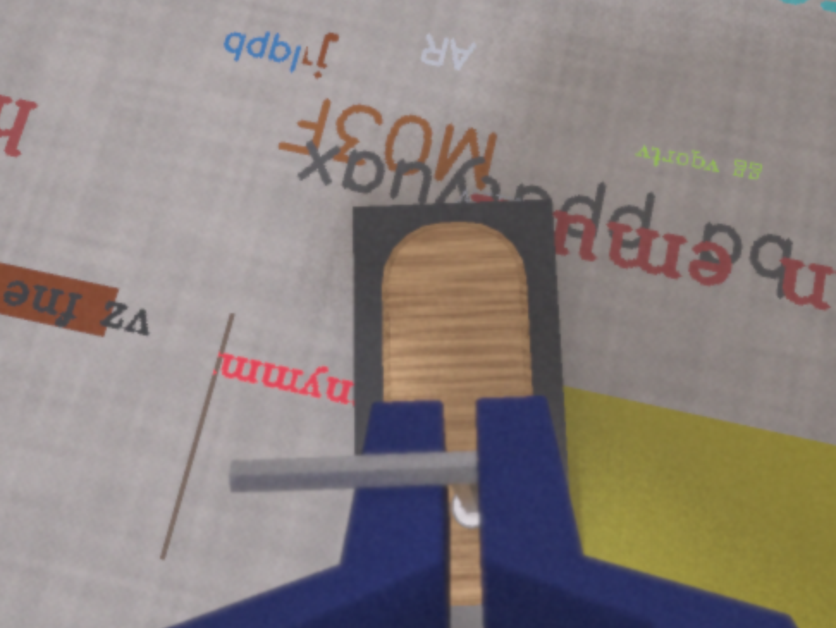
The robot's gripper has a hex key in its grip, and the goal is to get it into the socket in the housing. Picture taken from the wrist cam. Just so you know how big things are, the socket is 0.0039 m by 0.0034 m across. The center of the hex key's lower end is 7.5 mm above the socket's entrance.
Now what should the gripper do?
It's lined up and straight, so slide it straight in.
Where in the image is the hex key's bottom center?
(472, 502)
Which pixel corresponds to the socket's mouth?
(472, 506)
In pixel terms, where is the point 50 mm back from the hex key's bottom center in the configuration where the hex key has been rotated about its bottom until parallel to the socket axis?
(465, 477)
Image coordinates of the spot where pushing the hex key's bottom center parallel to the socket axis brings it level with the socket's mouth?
(472, 505)
